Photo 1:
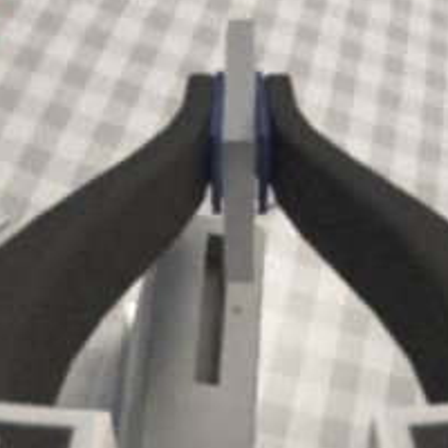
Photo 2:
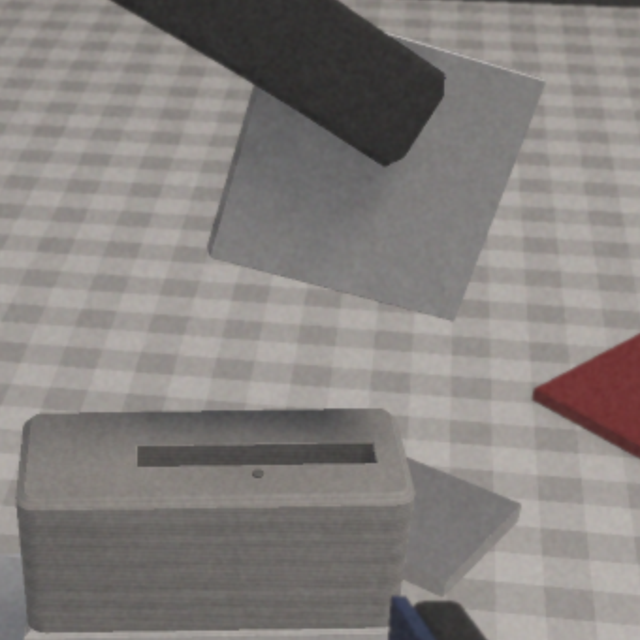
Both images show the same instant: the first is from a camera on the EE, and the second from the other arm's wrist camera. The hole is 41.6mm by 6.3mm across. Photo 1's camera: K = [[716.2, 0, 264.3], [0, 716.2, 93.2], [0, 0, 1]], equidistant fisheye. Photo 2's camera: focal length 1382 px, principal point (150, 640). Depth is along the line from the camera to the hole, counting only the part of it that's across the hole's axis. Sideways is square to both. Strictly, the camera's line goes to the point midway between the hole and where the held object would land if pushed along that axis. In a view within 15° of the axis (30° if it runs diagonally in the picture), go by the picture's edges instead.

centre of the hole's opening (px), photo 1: (212, 306)
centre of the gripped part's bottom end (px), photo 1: (239, 212)
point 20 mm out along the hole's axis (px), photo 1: (228, 277)
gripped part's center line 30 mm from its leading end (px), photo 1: (239, 103)
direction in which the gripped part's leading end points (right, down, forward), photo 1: [-0.02, 0.81, 0.58]
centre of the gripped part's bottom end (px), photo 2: (330, 285)
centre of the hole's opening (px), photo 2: (255, 453)
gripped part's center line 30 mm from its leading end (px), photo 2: (395, 92)
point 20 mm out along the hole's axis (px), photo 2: (260, 353)
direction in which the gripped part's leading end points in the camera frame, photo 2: [-0.26, 0.85, 0.46]
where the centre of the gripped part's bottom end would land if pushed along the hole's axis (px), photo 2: (317, 450)
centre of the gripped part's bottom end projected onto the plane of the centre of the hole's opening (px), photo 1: (213, 267)

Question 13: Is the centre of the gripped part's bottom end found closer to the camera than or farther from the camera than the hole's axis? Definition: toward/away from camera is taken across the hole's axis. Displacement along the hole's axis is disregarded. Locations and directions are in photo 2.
farther

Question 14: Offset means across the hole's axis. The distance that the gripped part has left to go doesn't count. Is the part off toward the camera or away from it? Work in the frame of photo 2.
away

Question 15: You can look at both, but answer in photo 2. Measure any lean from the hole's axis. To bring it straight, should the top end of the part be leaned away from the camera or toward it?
Lean it 16 degrees toward the camera.

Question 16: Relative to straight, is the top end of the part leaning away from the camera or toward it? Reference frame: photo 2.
It leans 16 degrees away from the camera.

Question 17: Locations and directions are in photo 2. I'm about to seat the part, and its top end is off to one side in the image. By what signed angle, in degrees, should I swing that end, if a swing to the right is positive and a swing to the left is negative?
-14°

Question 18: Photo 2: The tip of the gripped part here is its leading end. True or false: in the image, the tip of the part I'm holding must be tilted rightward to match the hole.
True

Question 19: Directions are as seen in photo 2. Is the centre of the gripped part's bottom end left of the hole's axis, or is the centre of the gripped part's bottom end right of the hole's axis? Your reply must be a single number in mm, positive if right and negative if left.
10.6

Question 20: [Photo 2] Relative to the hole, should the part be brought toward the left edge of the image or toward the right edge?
It should be brought toward the left edge.

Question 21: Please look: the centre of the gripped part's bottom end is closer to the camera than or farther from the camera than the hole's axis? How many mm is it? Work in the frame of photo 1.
farther, 9.9 mm

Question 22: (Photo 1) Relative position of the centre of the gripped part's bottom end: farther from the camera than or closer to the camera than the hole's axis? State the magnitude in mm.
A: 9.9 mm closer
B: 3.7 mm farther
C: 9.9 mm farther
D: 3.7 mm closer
C
